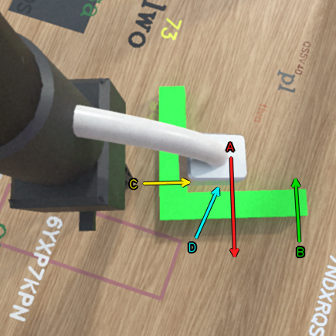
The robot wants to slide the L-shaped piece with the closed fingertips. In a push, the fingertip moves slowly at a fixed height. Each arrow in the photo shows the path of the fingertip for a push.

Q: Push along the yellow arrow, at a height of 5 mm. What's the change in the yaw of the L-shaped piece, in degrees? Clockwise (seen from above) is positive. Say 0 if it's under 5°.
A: 0
